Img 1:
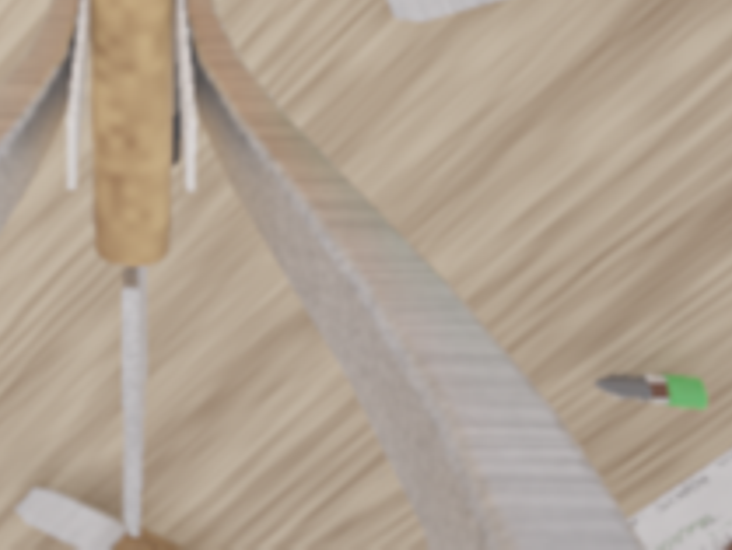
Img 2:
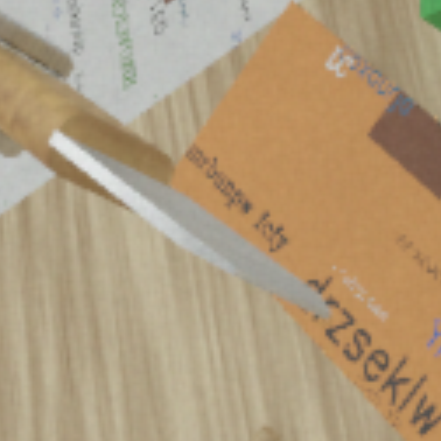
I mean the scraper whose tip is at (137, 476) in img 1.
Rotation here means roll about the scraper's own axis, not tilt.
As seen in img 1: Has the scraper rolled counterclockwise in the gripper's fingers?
no
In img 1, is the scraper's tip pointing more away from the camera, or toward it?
away
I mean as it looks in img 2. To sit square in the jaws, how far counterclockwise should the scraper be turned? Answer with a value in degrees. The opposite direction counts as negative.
-3
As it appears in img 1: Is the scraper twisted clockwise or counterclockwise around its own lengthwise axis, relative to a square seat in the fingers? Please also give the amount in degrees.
clockwise, 3°
